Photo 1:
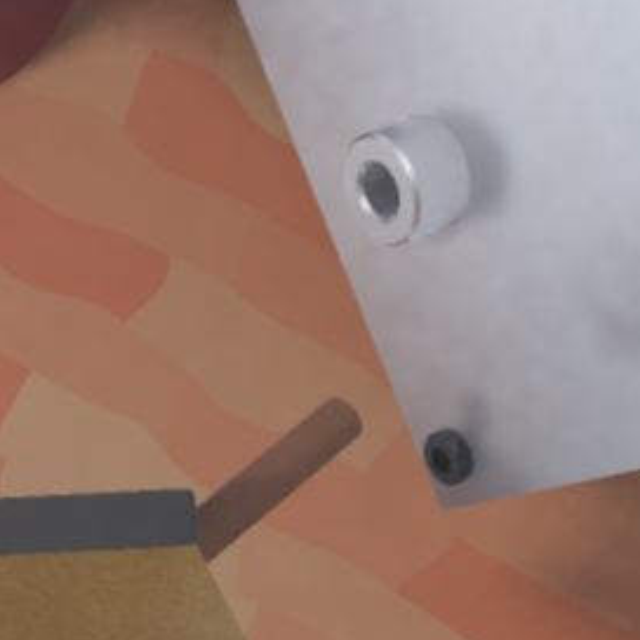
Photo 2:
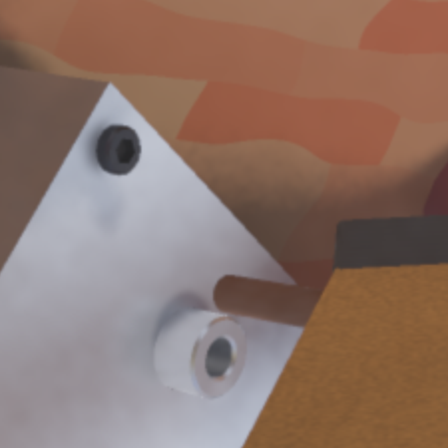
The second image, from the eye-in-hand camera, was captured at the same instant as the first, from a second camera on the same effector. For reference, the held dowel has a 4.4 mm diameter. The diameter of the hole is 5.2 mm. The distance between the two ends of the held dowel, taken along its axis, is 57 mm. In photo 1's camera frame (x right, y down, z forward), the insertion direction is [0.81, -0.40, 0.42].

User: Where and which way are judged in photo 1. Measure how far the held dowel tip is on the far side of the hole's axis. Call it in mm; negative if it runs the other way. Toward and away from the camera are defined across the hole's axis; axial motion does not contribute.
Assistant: 1.7
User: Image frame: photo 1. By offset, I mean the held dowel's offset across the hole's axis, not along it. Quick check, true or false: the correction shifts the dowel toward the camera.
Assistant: True
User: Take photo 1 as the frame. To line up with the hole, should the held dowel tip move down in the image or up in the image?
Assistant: up
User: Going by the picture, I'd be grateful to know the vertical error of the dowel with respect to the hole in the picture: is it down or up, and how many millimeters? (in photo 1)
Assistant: Down, 17.6 mm
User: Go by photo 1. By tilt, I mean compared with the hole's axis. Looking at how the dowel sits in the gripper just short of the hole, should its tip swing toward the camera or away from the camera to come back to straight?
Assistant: Its tip should swing 3° toward the camera.
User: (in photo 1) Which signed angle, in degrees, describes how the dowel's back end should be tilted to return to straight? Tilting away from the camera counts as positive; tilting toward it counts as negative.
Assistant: +3°
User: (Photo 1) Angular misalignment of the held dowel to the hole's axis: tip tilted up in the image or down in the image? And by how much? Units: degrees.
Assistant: 13 degrees up
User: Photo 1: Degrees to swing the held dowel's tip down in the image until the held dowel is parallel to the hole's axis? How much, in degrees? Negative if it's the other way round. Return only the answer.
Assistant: 13
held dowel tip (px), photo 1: (343, 417)
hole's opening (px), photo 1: (378, 191)
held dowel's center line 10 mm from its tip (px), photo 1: (271, 478)
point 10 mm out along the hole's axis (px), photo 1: (292, 225)
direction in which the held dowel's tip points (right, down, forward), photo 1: [0.69, -0.59, 0.43]
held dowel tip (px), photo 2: (228, 293)
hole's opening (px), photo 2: (221, 358)
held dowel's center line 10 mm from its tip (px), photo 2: (286, 304)
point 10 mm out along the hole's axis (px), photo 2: (284, 374)
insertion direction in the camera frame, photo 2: [-0.85, -0.19, 0.49]
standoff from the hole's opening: 11.5 mm
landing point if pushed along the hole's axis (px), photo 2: (152, 276)
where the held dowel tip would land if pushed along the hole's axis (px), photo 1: (438, 374)
